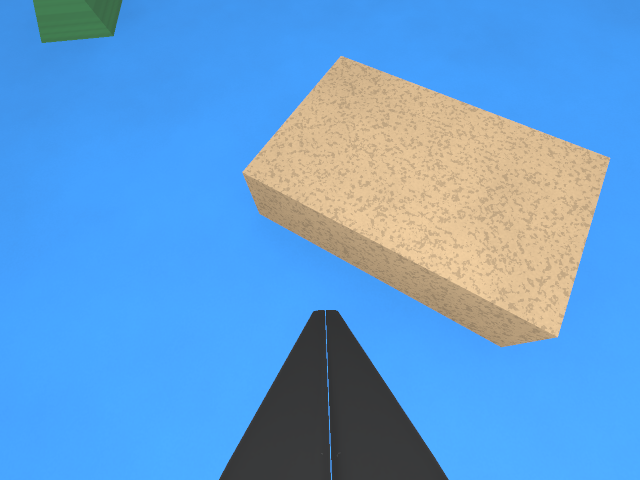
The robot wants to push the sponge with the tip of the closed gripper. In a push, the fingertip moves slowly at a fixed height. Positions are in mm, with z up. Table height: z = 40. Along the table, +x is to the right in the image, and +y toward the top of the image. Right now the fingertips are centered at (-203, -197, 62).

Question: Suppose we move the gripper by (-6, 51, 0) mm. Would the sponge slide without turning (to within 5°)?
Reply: No.
